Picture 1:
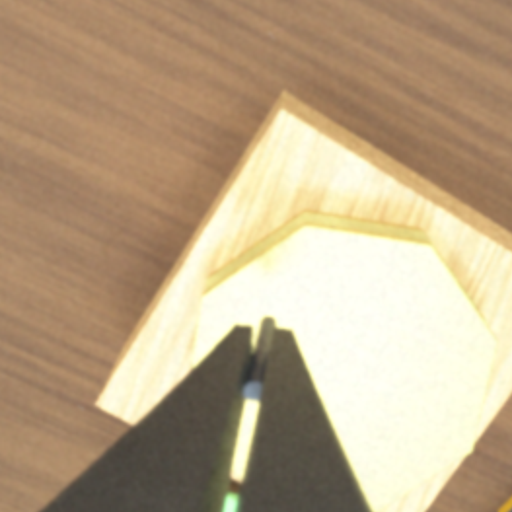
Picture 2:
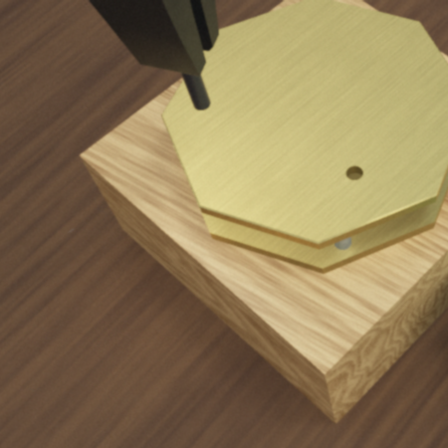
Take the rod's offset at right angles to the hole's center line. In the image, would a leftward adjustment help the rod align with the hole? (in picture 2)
No
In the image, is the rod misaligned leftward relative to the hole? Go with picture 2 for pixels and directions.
Yes
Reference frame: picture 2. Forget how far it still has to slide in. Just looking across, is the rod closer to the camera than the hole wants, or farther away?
farther away
